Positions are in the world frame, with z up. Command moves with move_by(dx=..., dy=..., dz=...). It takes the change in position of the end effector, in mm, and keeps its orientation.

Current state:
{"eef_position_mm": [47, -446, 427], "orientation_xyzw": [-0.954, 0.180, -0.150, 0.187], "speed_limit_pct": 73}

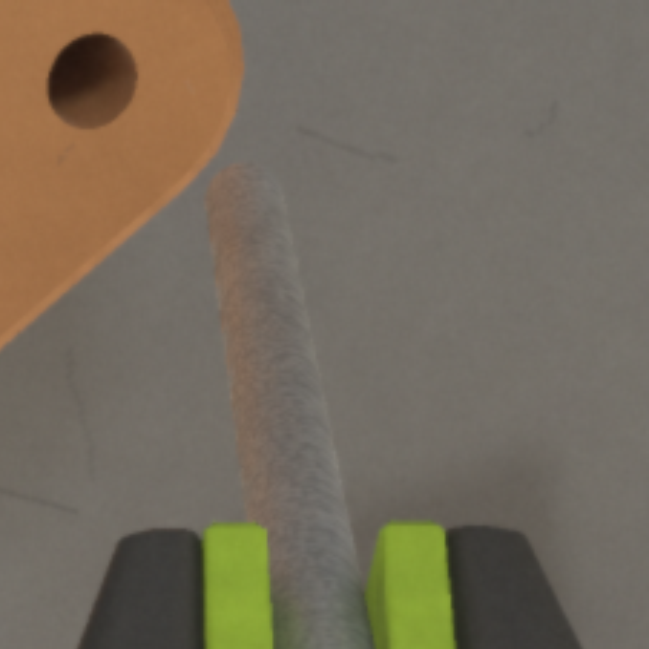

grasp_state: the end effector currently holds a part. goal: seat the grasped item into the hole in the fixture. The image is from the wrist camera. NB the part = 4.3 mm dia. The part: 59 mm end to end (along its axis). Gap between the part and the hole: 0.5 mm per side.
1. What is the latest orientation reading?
[-0.954, 0.180, -0.150, 0.187]
